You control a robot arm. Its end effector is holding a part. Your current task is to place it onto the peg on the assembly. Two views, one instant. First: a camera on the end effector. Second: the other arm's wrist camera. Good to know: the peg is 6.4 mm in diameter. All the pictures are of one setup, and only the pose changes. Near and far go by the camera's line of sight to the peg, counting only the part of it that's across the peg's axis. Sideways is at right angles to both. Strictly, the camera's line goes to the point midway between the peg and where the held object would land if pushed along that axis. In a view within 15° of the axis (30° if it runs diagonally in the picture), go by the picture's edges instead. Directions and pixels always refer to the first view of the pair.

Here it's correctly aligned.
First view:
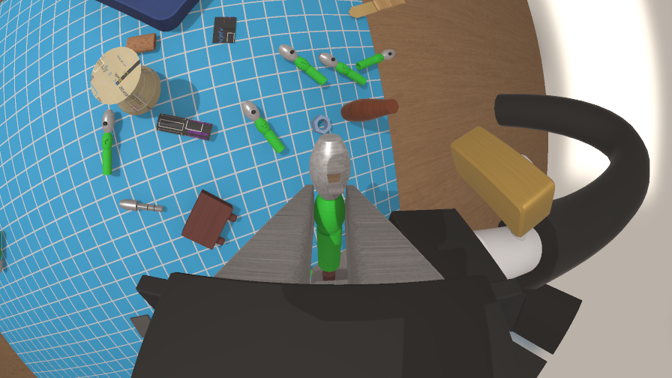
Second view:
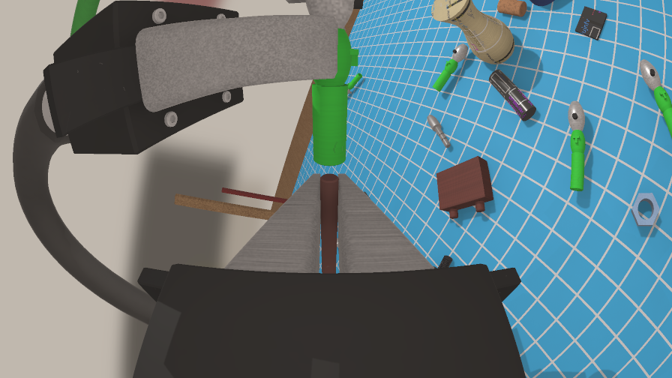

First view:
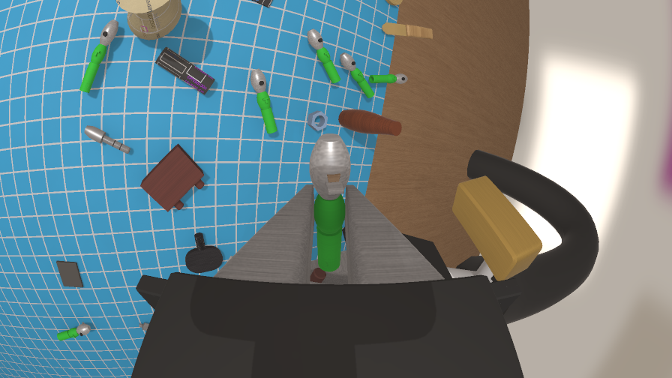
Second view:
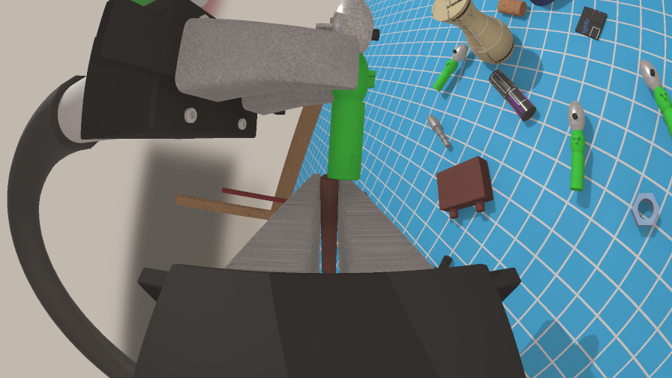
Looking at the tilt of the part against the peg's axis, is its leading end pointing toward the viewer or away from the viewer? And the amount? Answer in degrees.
11 degrees away

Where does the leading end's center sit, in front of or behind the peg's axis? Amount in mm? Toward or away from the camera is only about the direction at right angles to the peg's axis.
6.4 mm behind
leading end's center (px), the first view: [329, 263]
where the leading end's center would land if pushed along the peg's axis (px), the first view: [327, 265]

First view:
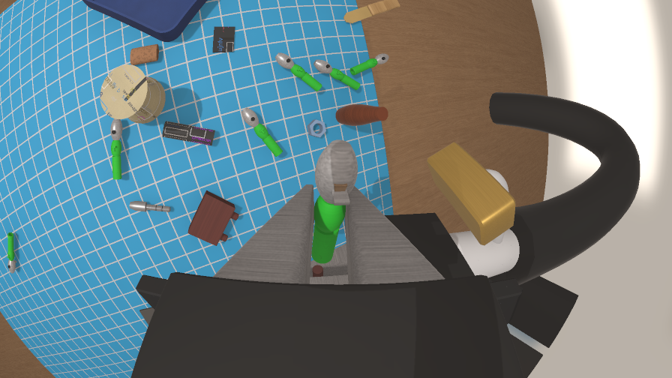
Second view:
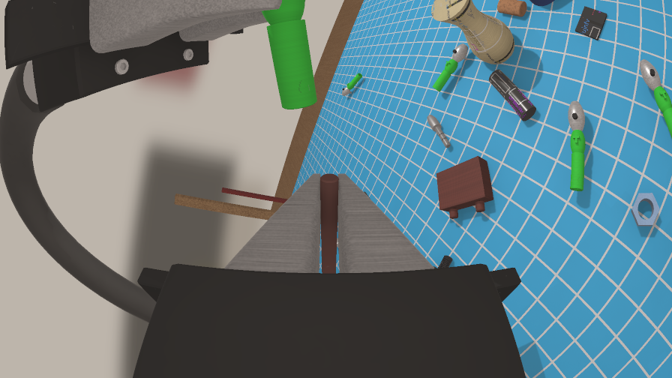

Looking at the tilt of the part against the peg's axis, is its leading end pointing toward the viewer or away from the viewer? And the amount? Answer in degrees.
7 degrees away

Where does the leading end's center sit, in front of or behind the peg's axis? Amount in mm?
8.7 mm in front
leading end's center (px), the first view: [322, 254]
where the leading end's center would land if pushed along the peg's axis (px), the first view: [322, 280]

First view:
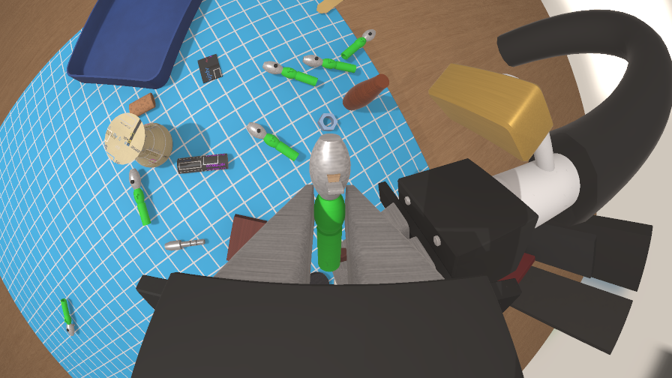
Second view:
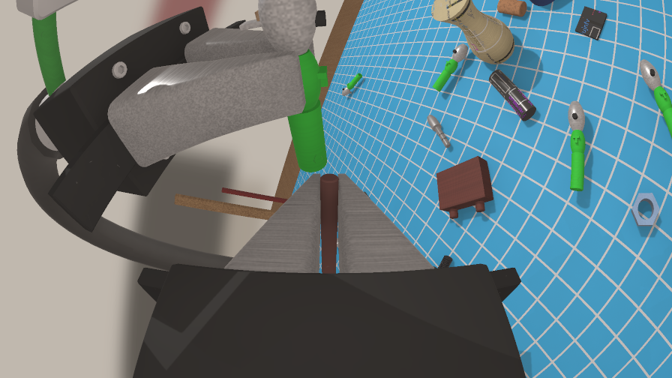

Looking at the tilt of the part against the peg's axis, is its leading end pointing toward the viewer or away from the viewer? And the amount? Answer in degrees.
8 degrees away

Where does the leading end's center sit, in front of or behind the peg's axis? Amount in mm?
4.8 mm in front
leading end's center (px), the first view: [329, 263]
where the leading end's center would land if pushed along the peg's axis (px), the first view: [330, 265]

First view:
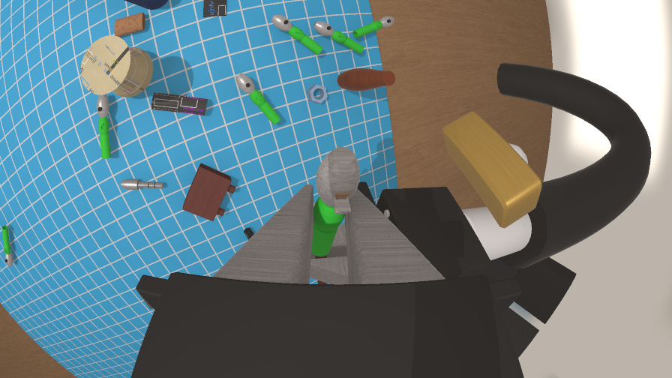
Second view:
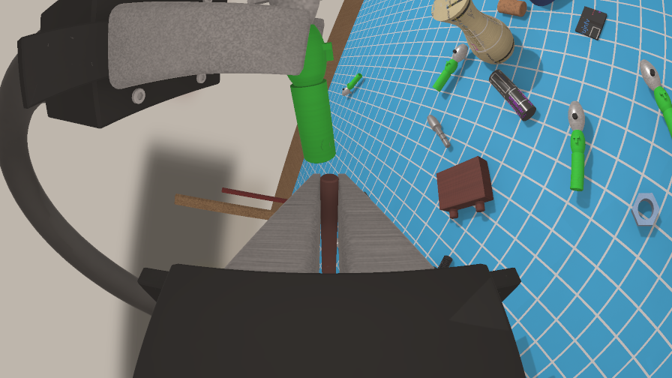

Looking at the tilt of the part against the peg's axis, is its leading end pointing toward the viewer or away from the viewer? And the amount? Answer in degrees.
6 degrees away

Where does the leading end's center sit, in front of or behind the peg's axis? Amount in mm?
3.2 mm in front
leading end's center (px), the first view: [320, 247]
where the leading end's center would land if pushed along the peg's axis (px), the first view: [320, 254]
